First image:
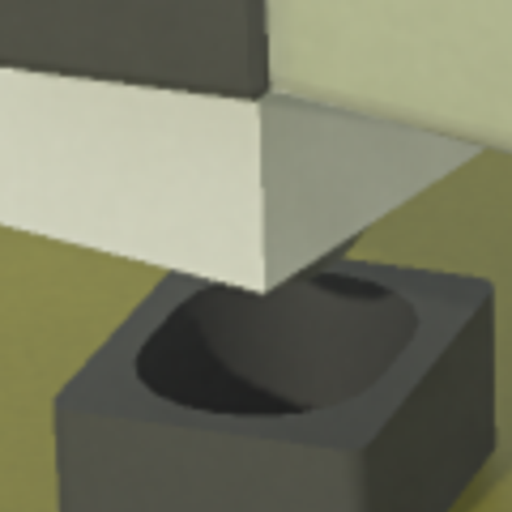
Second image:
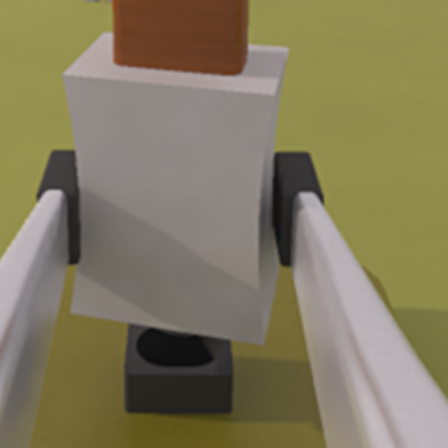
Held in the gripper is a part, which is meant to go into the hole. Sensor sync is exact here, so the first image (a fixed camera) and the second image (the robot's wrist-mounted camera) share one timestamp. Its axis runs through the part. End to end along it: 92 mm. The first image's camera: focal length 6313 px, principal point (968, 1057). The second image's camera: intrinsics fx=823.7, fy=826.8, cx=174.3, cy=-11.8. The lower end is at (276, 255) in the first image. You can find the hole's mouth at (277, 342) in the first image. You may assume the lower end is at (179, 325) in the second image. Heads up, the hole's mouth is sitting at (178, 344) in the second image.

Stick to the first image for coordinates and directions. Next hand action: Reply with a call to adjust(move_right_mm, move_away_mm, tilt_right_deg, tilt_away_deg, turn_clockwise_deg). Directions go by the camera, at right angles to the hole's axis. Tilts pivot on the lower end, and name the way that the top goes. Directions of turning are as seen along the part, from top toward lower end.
adjust(-0.1, 0.0, 0, 0, -13)

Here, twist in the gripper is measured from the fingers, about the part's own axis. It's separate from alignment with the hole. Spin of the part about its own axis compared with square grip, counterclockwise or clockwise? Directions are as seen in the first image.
Clockwise

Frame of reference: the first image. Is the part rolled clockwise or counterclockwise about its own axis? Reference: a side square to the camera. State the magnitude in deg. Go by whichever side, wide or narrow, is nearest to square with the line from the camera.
34.1 degrees clockwise

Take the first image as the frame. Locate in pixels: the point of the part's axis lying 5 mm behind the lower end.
(273, 149)

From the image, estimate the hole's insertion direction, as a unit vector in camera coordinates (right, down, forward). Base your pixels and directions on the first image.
[-0.03, 0.85, 0.52]

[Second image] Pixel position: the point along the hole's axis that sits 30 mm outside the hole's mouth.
(179, 191)

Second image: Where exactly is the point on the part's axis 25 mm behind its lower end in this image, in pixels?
(179, 196)

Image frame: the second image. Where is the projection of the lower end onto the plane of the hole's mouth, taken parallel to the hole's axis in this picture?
(178, 345)

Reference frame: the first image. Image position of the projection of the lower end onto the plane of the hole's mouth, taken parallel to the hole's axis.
(279, 342)

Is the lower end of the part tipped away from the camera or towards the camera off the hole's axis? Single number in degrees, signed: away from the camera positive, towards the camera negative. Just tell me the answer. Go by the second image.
0.0
